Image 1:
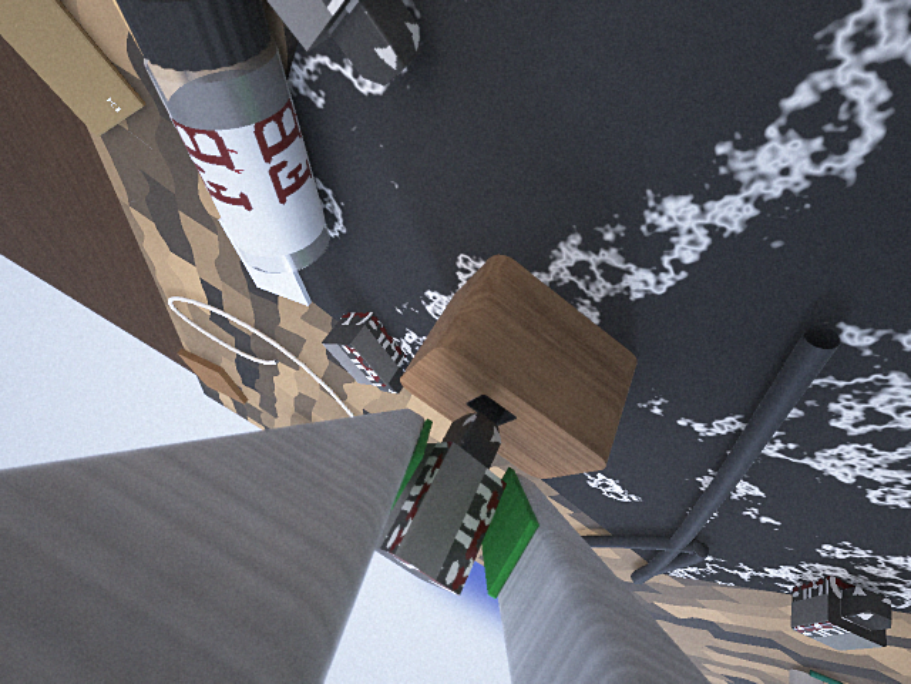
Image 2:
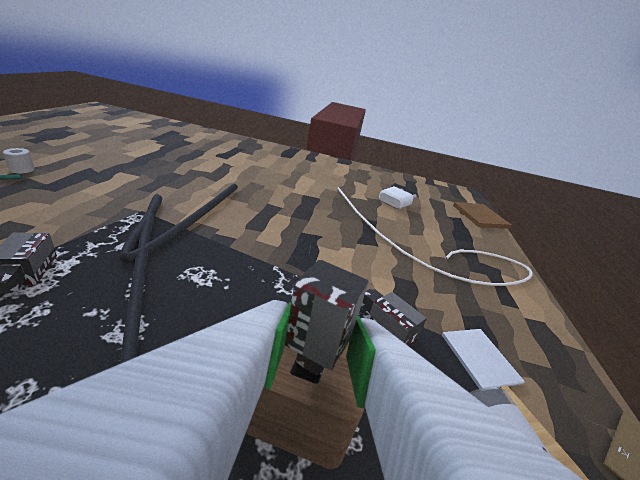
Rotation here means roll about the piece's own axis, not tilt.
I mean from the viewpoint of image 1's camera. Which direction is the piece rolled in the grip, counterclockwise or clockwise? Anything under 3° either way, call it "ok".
Clockwise
